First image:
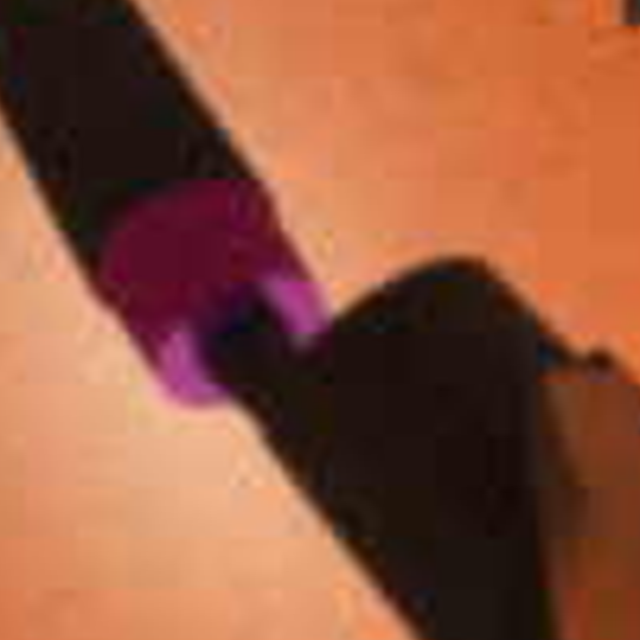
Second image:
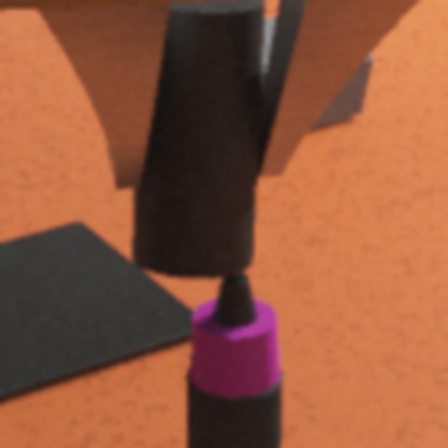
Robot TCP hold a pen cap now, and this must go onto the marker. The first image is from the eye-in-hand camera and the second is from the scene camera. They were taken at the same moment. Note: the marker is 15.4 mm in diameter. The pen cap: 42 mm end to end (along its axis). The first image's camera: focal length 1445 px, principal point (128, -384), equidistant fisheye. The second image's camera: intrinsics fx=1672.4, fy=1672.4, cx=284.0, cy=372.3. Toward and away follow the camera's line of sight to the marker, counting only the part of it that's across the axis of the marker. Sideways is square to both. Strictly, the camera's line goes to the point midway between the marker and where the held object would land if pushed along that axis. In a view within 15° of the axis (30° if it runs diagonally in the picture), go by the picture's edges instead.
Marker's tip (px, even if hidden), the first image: (287, 412)
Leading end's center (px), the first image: (379, 358)
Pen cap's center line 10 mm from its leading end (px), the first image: (466, 457)
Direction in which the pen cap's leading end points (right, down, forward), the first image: [-0.48, -0.38, 0.79]
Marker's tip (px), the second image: (235, 278)
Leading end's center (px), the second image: (192, 259)
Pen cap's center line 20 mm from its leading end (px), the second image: (196, 141)
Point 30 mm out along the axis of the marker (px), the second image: (236, 106)
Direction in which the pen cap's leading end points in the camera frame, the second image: [-0.05, 0.92, 0.39]
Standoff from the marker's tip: 0.002 m
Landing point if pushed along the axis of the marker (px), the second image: (192, 268)
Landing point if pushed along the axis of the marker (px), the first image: (367, 342)

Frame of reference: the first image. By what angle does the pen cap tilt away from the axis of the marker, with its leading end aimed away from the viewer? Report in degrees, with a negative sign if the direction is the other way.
-8

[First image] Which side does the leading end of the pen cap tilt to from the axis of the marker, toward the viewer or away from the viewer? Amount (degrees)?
Toward, 8 degrees

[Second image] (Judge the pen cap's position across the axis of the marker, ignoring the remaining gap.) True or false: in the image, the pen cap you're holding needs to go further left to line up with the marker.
False

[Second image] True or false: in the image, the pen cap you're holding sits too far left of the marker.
True
